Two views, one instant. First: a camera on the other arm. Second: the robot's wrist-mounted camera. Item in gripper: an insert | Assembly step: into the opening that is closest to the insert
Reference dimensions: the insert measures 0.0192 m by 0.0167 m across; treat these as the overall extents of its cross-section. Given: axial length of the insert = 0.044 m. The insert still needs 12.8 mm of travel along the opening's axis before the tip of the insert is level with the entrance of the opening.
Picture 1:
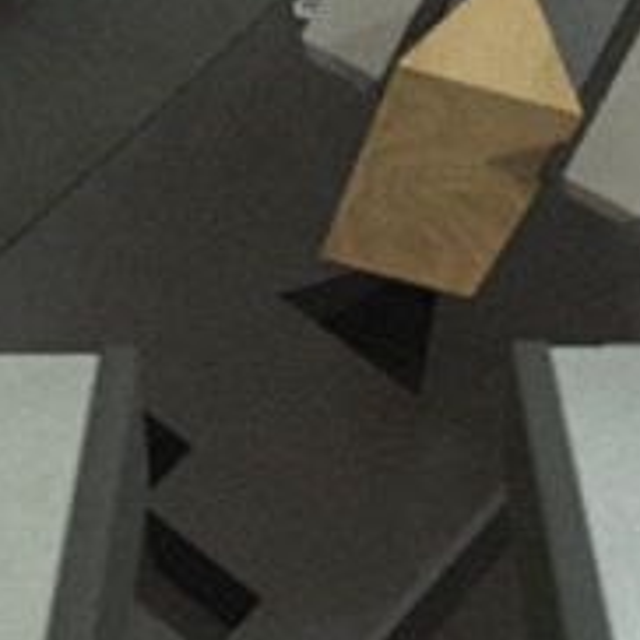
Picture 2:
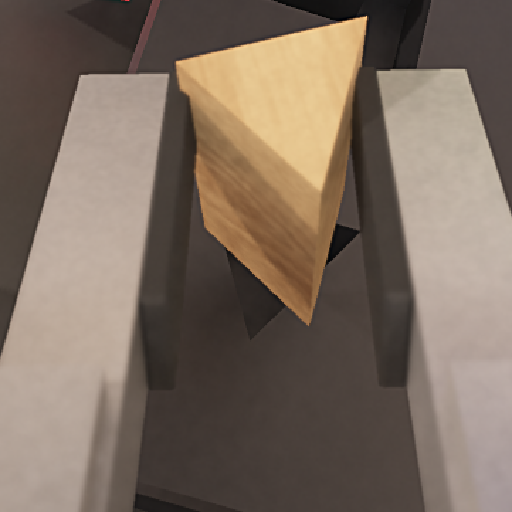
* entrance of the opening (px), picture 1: x=380, y=311
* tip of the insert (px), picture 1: x=404, y=237
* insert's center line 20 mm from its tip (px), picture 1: x=442, y=159
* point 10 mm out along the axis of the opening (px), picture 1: x=384, y=268
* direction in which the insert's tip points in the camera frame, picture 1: [-0.17, 0.32, 0.93]
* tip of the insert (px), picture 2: x=285, y=247
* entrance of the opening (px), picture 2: x=273, y=250
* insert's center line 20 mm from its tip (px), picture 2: x=286, y=187
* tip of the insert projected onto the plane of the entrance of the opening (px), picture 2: x=267, y=273
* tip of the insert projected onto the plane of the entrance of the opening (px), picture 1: x=398, y=293
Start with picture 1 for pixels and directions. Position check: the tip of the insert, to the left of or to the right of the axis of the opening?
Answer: right
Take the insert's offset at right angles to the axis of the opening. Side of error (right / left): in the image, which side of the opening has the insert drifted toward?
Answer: Right
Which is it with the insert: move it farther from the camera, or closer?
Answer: Move it closer to the camera, 2.9 mm.
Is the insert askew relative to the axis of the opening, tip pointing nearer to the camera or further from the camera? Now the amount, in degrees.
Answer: 7° further
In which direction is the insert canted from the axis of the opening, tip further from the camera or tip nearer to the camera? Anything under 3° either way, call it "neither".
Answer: further
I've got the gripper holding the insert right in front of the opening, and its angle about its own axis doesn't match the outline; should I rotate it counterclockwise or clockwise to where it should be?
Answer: Rotate it 29° clockwise.
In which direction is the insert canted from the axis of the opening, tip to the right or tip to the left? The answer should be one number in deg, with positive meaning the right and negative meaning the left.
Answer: -10
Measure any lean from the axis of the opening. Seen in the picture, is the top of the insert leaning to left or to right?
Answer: right
